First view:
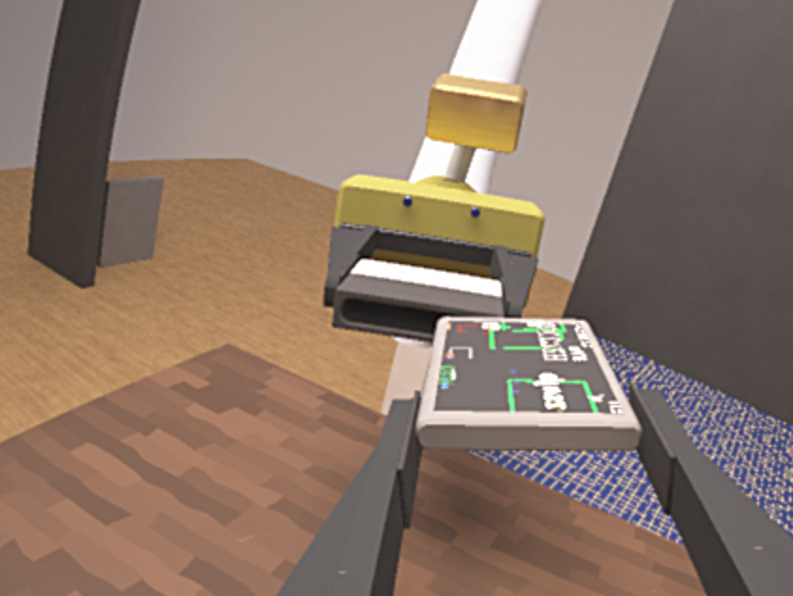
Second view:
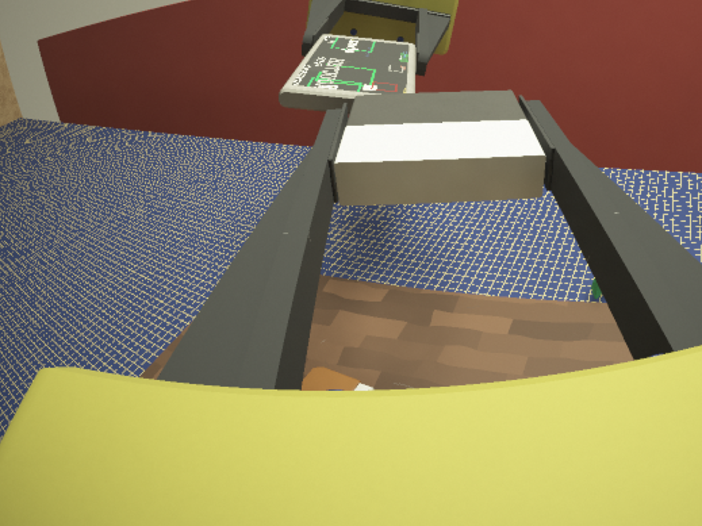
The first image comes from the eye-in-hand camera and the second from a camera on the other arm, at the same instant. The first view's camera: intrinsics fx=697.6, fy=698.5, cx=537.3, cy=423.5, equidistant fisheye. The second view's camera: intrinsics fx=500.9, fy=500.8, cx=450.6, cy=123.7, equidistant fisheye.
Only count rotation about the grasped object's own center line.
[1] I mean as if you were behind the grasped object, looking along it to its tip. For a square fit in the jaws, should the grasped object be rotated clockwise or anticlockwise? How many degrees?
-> 3.5 degrees anticlockwise
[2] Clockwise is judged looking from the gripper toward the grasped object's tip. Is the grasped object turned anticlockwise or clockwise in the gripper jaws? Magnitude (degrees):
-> 3.5 degrees clockwise
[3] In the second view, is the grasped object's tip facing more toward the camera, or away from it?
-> Toward
